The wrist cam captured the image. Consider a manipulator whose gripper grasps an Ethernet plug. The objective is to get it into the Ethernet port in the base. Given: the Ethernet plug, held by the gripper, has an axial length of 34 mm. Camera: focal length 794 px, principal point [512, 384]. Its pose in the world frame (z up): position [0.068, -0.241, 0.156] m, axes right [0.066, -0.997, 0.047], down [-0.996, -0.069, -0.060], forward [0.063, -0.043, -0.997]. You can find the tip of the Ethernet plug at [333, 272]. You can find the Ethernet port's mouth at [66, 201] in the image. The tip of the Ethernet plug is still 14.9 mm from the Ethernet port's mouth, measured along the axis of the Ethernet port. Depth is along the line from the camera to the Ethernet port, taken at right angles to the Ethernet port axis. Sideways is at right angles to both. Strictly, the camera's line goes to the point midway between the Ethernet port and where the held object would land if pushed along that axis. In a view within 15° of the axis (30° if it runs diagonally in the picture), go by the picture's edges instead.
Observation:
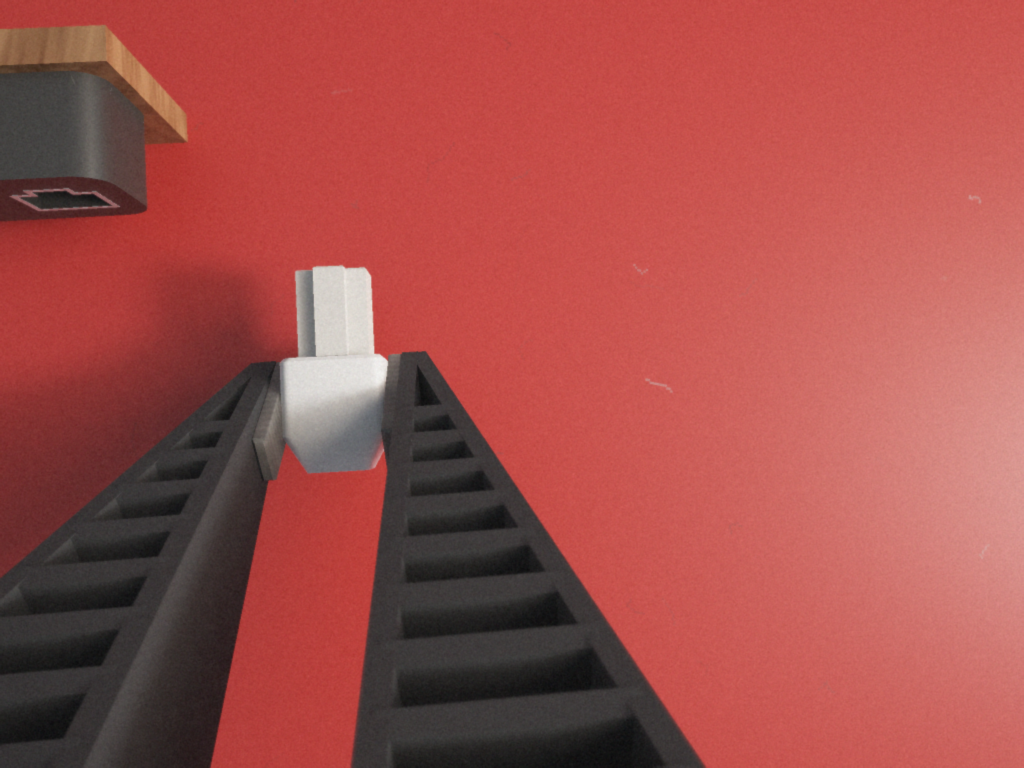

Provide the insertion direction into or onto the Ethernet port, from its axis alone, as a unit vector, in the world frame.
[0.99, 0.13, 0.00]
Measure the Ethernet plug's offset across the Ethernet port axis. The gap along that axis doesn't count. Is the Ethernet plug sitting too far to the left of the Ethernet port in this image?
No
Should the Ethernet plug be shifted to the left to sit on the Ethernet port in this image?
Yes
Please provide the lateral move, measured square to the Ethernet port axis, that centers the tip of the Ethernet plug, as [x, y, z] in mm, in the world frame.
[-5.8, 44.0, -0.6]
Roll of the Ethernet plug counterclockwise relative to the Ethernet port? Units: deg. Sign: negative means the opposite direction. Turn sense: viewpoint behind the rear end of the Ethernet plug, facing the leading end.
0
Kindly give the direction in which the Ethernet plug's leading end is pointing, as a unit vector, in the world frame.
[0.99, 0.12, 0.00]
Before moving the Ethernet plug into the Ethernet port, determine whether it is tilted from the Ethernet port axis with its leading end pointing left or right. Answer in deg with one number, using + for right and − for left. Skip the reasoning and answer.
1
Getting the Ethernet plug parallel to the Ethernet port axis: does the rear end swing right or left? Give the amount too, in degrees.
1° right
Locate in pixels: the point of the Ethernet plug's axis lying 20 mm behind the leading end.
[338, 389]
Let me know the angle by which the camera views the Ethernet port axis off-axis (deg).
74
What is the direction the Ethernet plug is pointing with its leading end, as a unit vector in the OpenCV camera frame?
[-0.05, -1.00, 0.06]
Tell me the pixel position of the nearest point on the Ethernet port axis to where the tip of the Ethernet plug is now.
[69, 288]
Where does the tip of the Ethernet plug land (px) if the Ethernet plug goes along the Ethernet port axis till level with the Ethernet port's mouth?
[329, 187]
